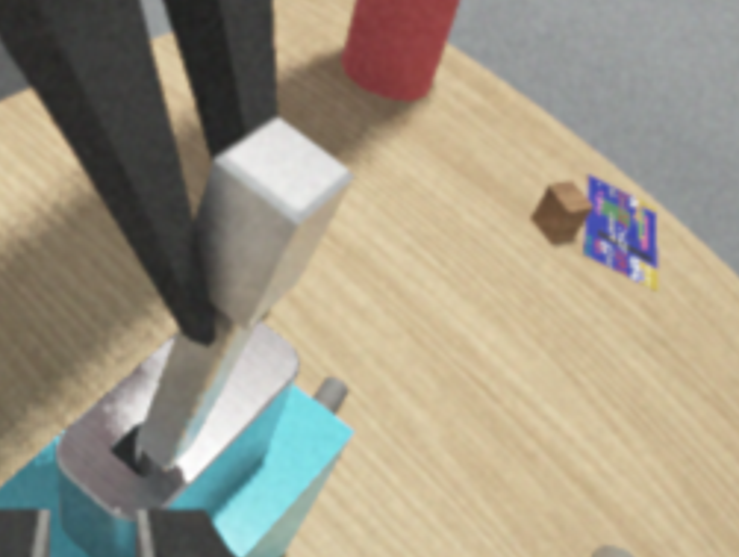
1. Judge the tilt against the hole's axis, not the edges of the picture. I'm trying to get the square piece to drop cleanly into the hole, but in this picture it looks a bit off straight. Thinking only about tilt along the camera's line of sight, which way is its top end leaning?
Toward the camera
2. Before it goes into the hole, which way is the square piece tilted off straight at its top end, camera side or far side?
Camera side
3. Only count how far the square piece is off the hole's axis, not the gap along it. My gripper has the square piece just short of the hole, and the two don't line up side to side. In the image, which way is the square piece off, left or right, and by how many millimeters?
Right, 5.1 mm
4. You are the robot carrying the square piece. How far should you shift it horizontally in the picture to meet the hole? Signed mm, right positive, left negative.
-5.1 mm
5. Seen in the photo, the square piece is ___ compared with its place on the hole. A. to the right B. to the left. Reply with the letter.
A
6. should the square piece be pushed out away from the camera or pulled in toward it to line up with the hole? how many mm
pushed out away from the camera, 3.2 mm
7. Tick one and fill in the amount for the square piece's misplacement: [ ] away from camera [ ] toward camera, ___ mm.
Toward camera, 3.2 mm
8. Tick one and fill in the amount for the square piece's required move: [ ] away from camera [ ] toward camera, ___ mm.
Away from camera, 3.2 mm
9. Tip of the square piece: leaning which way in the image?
Left
